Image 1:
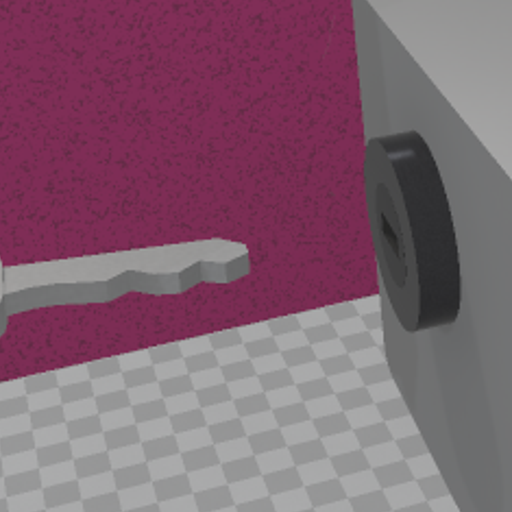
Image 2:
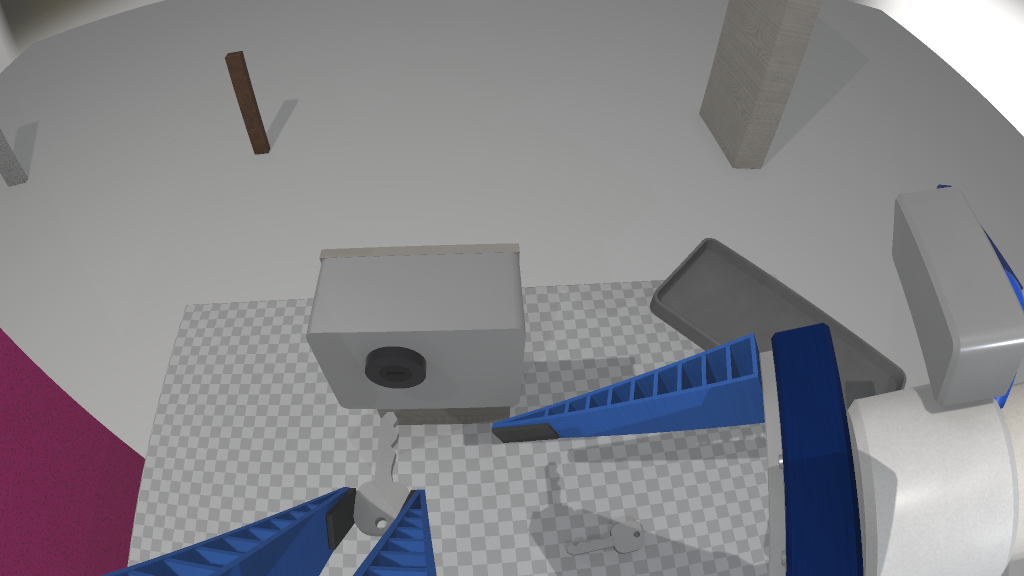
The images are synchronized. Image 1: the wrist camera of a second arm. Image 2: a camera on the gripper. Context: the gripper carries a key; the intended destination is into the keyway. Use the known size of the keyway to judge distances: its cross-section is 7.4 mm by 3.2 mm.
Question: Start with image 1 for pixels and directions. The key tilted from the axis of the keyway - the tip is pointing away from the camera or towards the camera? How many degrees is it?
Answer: 1° away
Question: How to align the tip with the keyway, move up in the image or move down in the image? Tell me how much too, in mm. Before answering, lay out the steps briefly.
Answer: Tip at (247, 258), keyway at (390, 235)
Gap along the axis ≈ 17.4 mm
Pushed straight in, it lands at (389, 229)
Its miss has a component of 5.7 px up in the image
Scale that way ≈ 8.26 px/mm
Offset = 5.7 / 8.26 = 0.7 mm
Answer: 0.7 mm down
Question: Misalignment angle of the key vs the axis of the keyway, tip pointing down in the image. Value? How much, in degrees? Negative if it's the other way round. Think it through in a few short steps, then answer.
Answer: Tip at (247, 258)
20 mm back along its center line: (74, 282)
If it were straight, that would be at (76, 293)
The difference has a component of 10.9 px up in the image
At about 8.71 px/mm, that's 10.9 / 8.71 = 1.3 mm
Its rear end leans asin(1.3 / 20) = 4° that way, so its tip points down in the image
Answer: 4
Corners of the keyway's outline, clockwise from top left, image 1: (381, 210), (397, 237), (399, 260), (383, 232)
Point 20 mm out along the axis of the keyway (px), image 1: (227, 268)
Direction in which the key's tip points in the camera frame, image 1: [0.96, -0.13, 0.26]
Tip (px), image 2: (391, 413)
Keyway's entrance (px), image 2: (395, 373)
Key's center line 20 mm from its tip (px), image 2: (386, 463)
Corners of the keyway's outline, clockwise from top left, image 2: (385, 372), (404, 371), (405, 375), (386, 376)
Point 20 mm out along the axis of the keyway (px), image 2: (392, 420)
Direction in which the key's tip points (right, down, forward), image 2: [-0.04, -0.74, 0.68]
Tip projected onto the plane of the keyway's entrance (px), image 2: (393, 373)
